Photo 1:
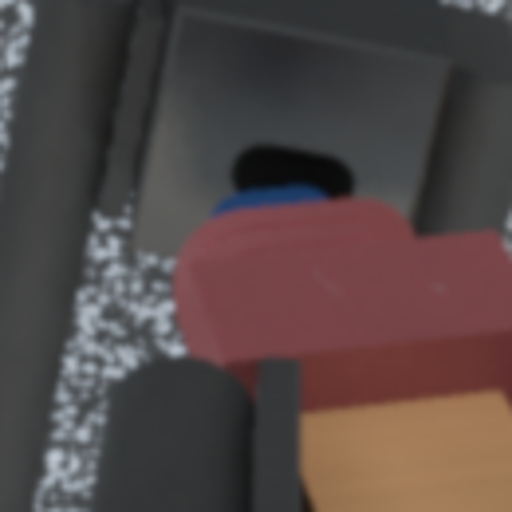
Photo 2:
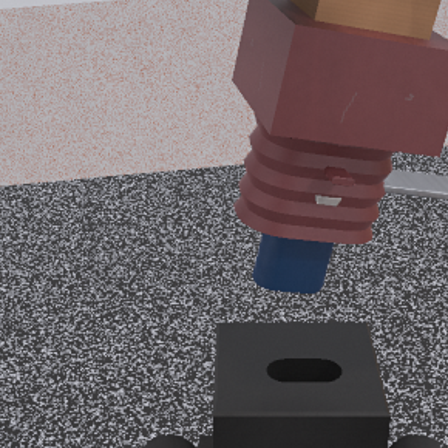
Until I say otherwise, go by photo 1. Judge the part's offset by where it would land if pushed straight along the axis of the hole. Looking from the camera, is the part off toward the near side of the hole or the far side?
Near side
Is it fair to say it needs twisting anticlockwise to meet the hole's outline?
No
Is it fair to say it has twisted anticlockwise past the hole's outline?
Yes
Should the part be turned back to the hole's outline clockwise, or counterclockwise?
clockwise
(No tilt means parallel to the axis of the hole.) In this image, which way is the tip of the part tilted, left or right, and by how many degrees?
Left, 11.9 degrees
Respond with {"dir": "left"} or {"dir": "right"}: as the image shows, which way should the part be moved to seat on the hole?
{"dir": "right"}
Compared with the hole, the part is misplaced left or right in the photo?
Left
